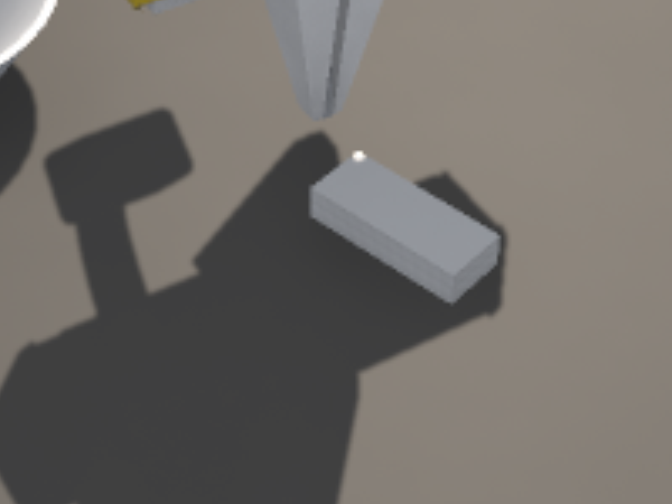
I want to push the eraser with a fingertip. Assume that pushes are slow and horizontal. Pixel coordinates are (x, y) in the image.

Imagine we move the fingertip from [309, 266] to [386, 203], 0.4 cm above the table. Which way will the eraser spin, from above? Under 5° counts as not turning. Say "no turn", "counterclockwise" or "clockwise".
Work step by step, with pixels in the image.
In the image, it goes mostly right.
The center of mass is at [403, 225]. Projected to the push's height, it's at [403, 230].
The push's line passes above the center of mass.
Pushing right, above the center of mass, turns it clockwise.
Answer: clockwise
